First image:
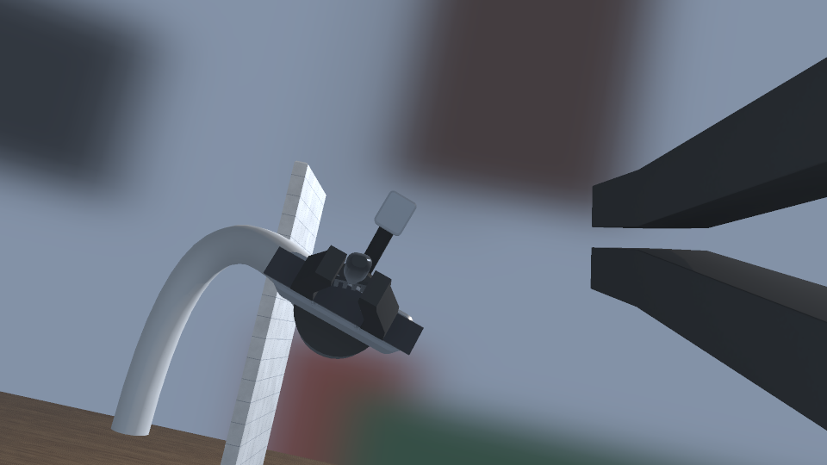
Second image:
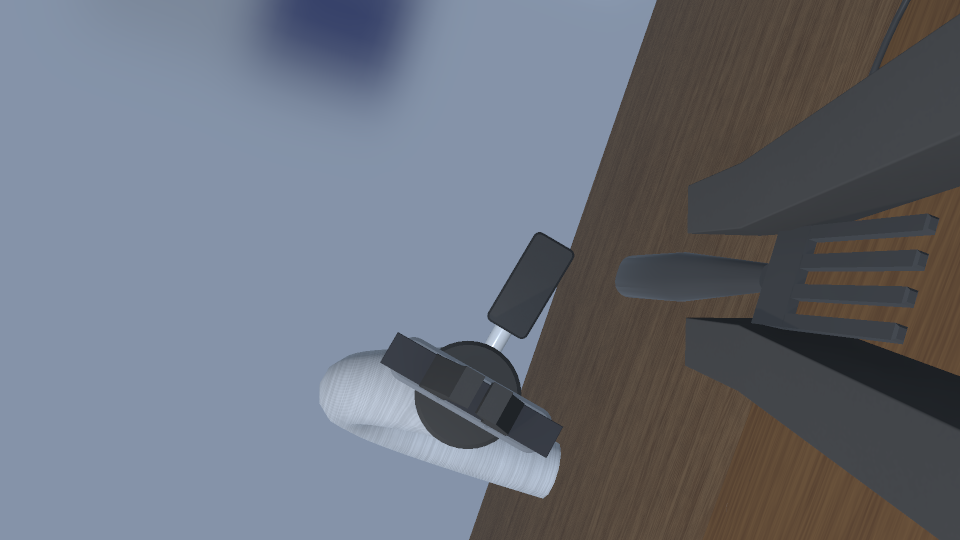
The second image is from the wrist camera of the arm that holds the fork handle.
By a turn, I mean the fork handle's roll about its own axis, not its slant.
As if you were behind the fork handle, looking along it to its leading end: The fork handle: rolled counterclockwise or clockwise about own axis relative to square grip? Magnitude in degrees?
17° clockwise

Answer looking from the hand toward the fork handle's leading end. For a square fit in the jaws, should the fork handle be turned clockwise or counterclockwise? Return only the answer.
Counterclockwise

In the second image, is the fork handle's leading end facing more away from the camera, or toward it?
Away
